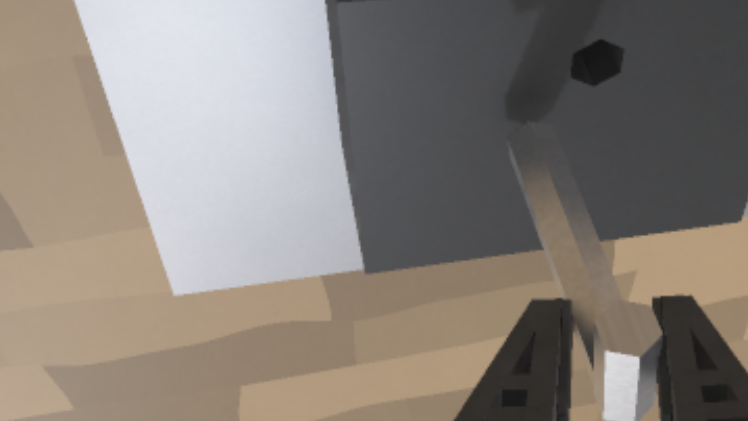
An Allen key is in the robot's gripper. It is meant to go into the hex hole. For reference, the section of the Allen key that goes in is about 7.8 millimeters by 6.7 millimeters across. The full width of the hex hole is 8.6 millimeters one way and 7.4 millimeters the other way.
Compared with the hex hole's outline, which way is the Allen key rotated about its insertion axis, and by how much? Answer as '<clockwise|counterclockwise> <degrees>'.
counterclockwise 8
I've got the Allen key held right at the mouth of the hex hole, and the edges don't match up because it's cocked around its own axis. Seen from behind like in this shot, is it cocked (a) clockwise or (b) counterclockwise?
b
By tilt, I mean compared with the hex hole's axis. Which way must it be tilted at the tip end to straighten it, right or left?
right
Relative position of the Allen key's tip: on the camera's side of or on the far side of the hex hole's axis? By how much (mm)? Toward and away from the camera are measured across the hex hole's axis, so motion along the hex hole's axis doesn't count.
5.4 mm to the far side
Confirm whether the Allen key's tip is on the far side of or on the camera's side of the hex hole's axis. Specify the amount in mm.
5.4 mm to the far side
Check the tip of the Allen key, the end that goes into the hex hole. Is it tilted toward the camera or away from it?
Toward the camera
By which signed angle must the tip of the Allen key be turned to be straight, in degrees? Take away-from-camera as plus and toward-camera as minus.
+6°
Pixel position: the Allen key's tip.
(529,137)
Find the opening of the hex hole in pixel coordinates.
(597,63)
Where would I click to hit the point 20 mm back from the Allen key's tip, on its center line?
(572,248)
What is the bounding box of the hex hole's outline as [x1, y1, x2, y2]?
[570, 39, 623, 85]
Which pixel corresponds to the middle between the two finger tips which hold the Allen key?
(612,313)
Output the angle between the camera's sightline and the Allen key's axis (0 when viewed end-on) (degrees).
52
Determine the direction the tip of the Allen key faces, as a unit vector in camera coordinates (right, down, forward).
[-0.31, -0.81, 0.49]
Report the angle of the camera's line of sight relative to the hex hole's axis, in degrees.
44
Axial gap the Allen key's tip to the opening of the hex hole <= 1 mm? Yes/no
no
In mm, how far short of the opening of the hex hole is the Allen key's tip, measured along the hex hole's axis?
3.6 mm
